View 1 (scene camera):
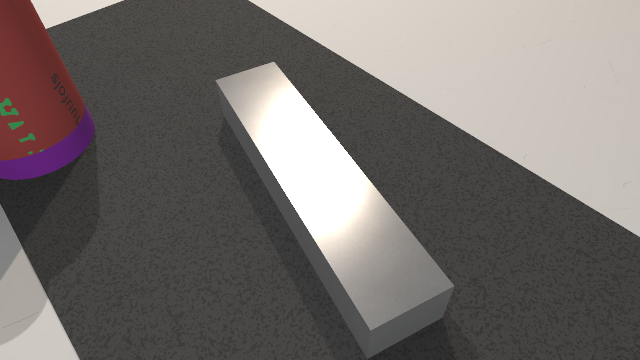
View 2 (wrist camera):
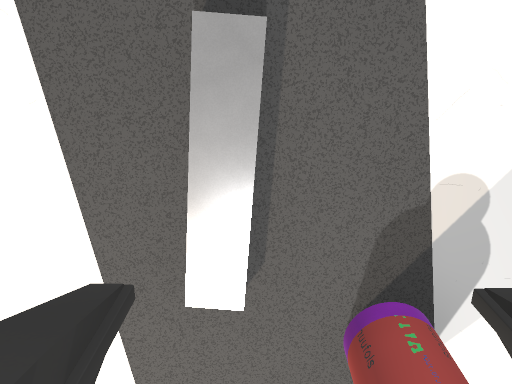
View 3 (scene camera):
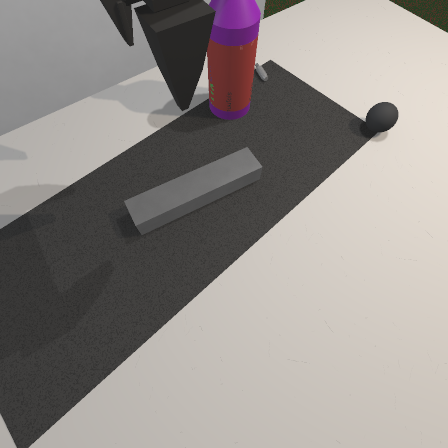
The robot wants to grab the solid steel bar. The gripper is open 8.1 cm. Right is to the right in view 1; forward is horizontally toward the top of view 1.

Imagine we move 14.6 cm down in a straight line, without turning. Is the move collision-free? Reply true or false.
false
